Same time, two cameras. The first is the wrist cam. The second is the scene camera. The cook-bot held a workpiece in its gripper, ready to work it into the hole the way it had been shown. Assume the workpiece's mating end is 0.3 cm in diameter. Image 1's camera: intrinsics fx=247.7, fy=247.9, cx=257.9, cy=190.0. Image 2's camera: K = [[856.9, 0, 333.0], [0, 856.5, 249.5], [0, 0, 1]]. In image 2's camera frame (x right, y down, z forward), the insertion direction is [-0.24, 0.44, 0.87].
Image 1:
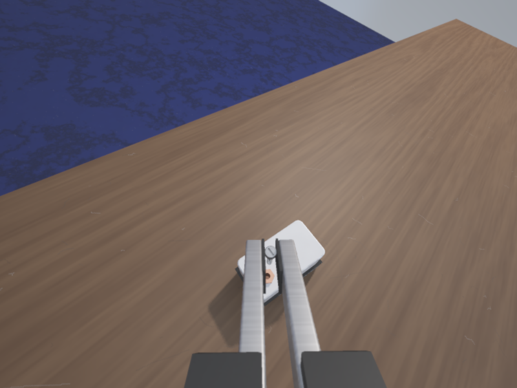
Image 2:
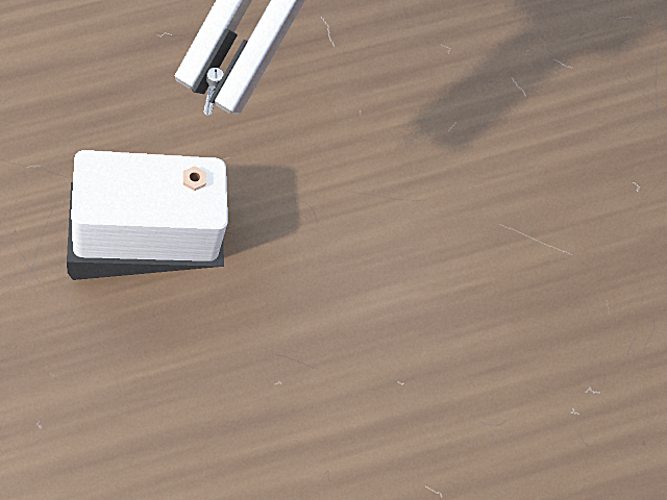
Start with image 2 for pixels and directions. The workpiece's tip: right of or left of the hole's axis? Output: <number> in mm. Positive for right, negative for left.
0.1
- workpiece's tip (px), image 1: x=269, y=262
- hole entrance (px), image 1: x=267, y=276
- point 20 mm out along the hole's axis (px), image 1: x=268, y=270
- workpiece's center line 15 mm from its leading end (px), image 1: x=270, y=255
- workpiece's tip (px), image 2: x=207, y=111
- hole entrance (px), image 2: x=194, y=176
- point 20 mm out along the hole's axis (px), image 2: x=200, y=149
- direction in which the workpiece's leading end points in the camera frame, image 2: [-0.25, 0.44, 0.86]
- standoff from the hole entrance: 44.6 mm
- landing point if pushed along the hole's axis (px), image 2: x=194, y=177
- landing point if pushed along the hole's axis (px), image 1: x=267, y=276
